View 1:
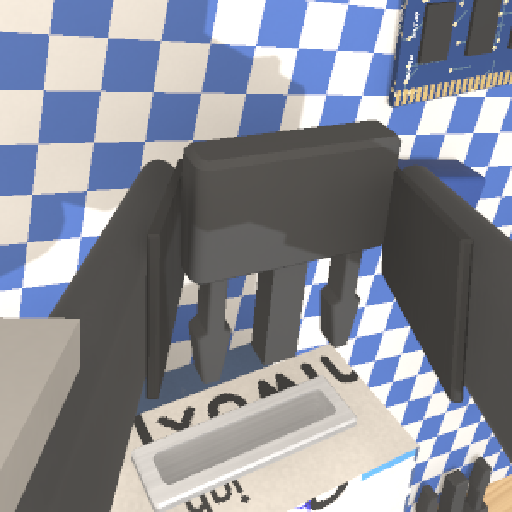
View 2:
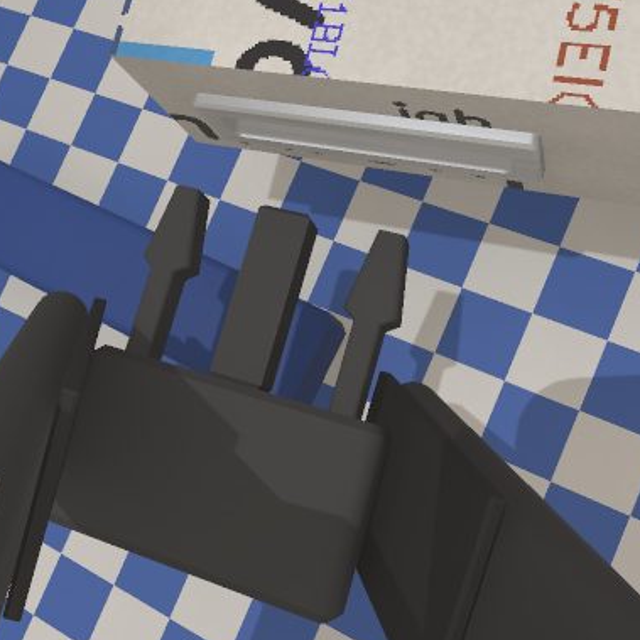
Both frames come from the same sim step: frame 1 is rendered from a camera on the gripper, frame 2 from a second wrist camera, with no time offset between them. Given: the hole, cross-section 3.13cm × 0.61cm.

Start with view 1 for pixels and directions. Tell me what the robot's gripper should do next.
Twist the gripped component 4° counterclockwise, as seen from its rear end. Move the gripped component 3 mm left and 11 mm toward the camera. Then slide it straight in.
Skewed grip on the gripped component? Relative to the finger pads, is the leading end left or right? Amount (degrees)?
Left, 3°
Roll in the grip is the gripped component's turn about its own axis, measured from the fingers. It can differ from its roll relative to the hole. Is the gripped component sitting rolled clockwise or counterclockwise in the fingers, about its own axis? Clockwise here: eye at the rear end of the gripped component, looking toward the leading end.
Counterclockwise
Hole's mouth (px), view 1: (248, 432)
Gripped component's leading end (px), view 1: (272, 353)
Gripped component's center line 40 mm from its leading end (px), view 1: (297, 144)
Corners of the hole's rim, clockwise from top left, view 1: (150, 455), (318, 387), (338, 412), (165, 487)
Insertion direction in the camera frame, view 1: [-0.05, 0.92, 0.40]
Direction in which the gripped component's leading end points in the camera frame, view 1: [-0.08, 0.92, 0.38]
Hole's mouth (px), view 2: (361, 144)
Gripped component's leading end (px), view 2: (290, 214)
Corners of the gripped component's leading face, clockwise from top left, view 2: (175, 183), (405, 235), (409, 246), (188, 196)
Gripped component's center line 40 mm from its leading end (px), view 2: (188, 558)
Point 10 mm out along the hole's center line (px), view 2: (338, 233)
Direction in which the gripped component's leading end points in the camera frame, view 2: [0.29, -0.94, 0.15]
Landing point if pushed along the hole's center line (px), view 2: (305, 157)
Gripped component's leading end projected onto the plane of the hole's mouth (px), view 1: (270, 384)
